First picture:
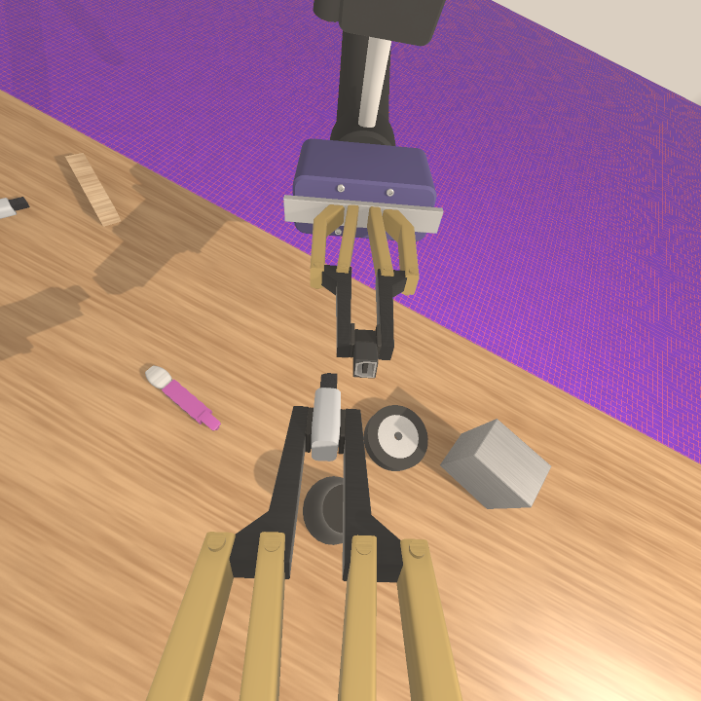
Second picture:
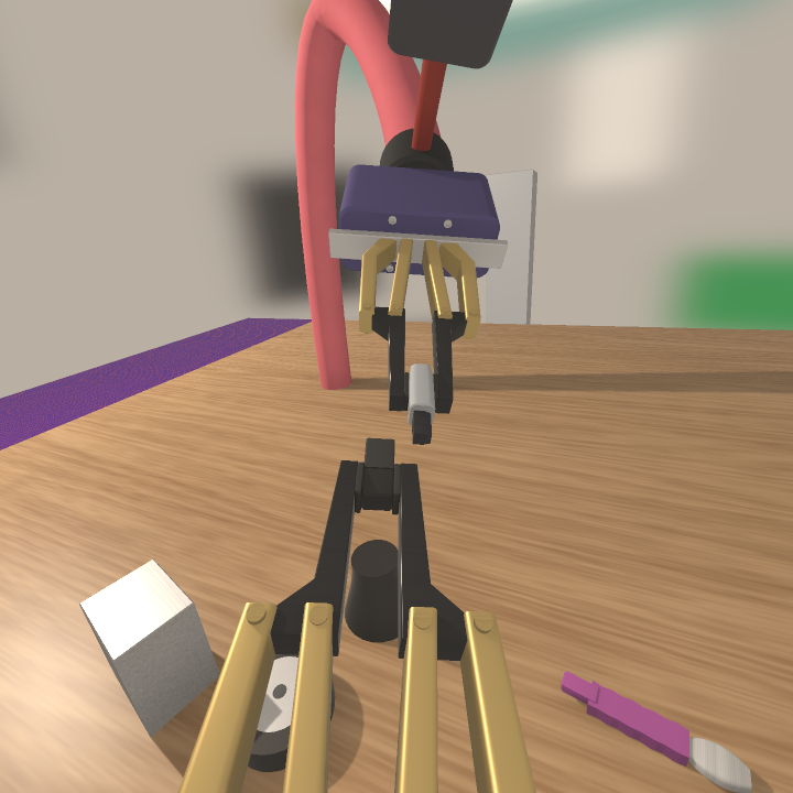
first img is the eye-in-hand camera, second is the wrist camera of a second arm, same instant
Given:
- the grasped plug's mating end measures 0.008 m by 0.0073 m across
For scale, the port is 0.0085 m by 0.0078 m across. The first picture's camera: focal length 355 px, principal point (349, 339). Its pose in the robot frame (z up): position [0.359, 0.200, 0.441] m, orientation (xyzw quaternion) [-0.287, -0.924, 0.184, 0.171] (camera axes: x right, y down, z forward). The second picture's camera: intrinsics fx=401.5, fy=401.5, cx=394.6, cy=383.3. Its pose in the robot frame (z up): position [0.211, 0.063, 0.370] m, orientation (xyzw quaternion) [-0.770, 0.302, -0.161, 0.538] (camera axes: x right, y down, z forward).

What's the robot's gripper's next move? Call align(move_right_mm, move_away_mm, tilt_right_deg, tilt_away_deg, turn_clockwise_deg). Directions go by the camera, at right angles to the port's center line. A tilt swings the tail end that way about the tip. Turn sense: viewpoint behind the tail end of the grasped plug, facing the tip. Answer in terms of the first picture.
align(16.9, -0.3, 0, 0, 0)
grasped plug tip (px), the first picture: (329, 378)
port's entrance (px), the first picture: (365, 369)
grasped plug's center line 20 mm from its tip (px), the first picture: (326, 413)
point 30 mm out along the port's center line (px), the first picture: (367, 421)
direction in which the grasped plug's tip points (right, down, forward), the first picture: [0.00, -0.63, 0.77]
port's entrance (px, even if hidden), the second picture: (380, 446)
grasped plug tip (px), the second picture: (422, 439)
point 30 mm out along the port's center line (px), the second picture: (383, 391)
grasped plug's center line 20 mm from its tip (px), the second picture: (420, 402)
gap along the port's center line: 5.9 mm
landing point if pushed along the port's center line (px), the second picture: (422, 451)
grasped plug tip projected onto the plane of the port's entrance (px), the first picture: (329, 369)
